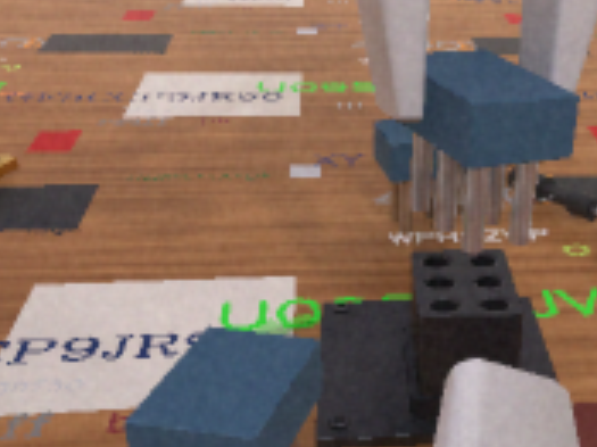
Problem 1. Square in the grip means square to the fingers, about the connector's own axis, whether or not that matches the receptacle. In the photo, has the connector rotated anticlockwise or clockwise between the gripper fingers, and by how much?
It has rotated 9° anticlockwise between the fingers.

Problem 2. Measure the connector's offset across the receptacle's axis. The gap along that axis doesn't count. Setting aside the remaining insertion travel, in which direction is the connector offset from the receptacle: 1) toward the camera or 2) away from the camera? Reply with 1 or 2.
1

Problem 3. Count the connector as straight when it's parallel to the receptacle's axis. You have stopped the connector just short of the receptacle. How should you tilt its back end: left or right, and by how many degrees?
Left, 3°

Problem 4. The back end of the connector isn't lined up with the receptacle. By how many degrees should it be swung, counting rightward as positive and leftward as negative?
-3°

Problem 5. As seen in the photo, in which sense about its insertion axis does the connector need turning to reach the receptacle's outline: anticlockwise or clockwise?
clockwise

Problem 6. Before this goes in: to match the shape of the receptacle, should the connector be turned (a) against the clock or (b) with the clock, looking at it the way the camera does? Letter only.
b
